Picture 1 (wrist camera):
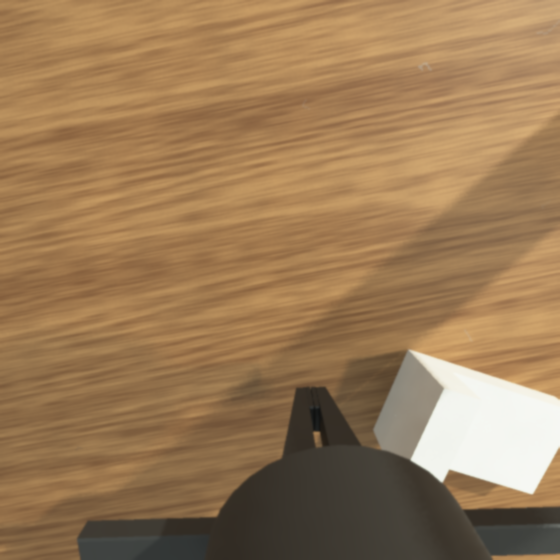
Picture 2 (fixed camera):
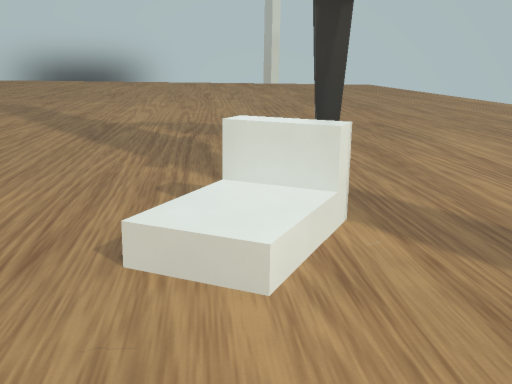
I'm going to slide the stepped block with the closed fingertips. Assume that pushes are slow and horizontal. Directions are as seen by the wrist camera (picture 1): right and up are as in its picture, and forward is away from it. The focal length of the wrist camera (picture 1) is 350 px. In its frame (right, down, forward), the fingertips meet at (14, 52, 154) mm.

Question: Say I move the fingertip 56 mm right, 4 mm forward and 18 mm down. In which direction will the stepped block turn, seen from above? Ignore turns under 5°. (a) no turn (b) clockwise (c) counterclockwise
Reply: a

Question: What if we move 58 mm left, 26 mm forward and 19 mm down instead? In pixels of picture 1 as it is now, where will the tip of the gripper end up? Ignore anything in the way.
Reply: (193, 418)

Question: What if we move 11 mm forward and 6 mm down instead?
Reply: (308, 403)

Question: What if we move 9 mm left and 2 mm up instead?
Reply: (290, 393)

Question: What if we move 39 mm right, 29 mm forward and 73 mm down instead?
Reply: (380, 519)

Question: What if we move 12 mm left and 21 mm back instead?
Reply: (284, 416)

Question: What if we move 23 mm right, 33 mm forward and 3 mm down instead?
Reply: (348, 382)
